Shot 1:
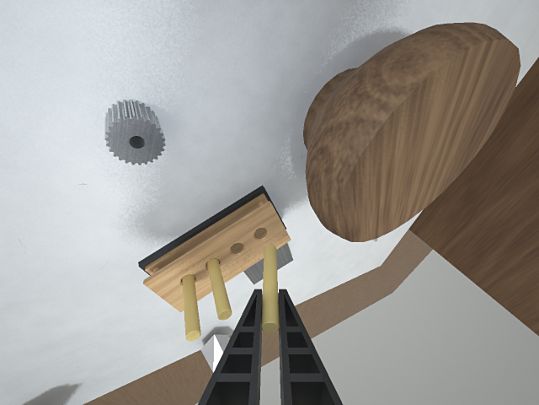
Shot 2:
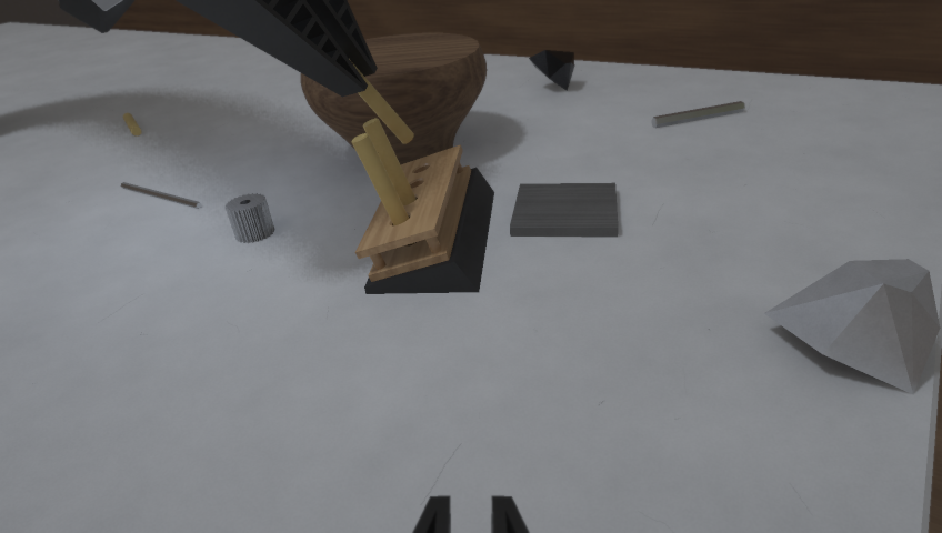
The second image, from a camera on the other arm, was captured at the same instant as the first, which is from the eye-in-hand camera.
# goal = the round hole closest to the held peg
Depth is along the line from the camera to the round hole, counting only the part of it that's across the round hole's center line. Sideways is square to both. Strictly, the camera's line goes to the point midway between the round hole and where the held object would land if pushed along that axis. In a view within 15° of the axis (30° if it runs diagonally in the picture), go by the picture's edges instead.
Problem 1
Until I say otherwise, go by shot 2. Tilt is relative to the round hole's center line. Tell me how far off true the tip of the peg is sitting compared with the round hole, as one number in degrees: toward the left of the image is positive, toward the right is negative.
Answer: -15°

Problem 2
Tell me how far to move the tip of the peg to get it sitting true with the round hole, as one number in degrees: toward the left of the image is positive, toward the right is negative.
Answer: 15°

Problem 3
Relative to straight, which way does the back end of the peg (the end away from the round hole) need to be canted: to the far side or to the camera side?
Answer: Far side
